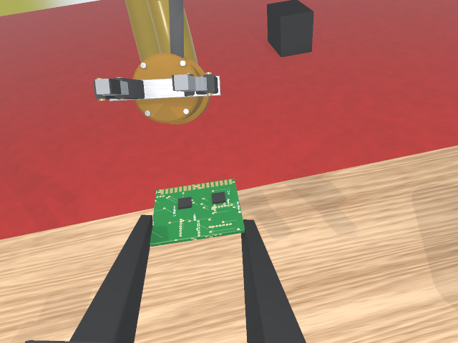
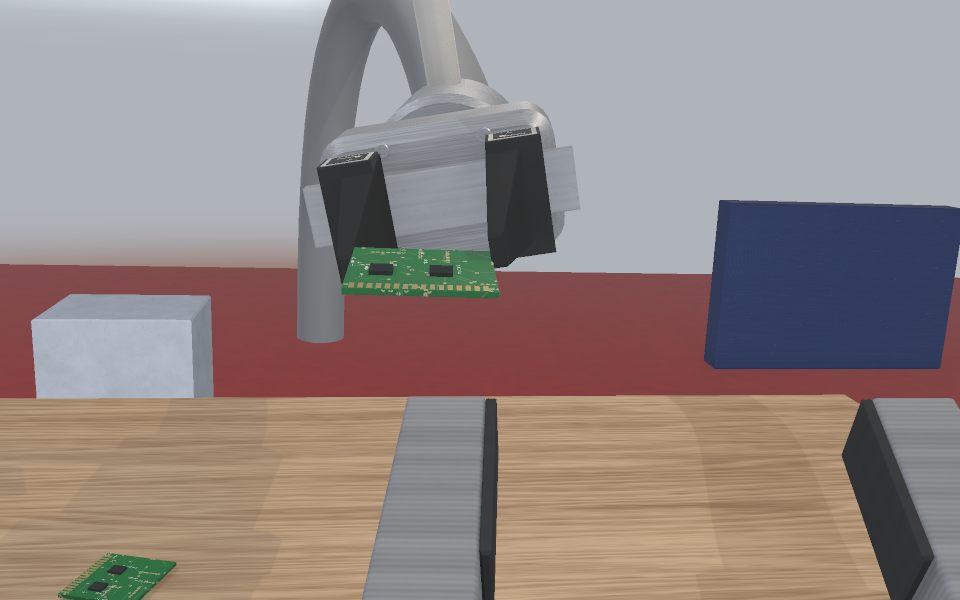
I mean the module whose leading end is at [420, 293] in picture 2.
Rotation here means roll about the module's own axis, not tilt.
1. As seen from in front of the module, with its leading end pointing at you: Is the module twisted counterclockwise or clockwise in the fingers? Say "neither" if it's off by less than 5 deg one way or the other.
clockwise

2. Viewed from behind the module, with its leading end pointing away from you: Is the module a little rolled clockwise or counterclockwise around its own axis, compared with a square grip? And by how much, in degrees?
counterclockwise, 11.5 deg

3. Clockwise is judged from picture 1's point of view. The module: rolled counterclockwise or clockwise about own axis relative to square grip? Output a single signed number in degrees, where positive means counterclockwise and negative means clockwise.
11.5

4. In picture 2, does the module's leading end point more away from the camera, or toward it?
toward

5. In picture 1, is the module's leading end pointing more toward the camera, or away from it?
away
